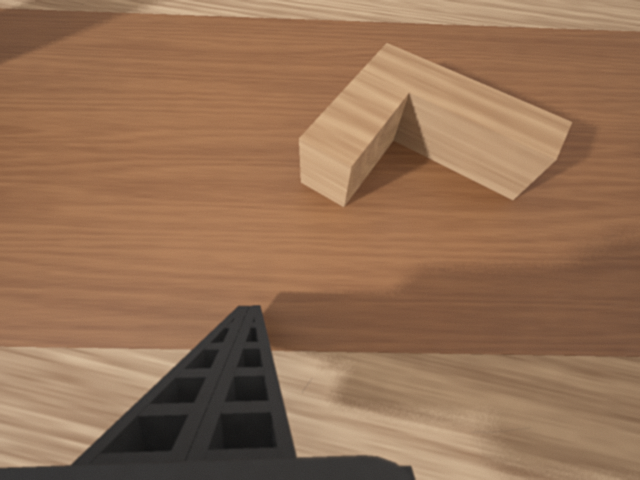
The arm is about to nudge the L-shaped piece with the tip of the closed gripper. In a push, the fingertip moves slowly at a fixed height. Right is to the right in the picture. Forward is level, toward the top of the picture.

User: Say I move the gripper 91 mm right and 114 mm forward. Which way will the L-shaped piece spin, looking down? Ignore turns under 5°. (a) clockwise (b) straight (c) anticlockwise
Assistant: b

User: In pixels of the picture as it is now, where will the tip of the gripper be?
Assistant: [430, 120]
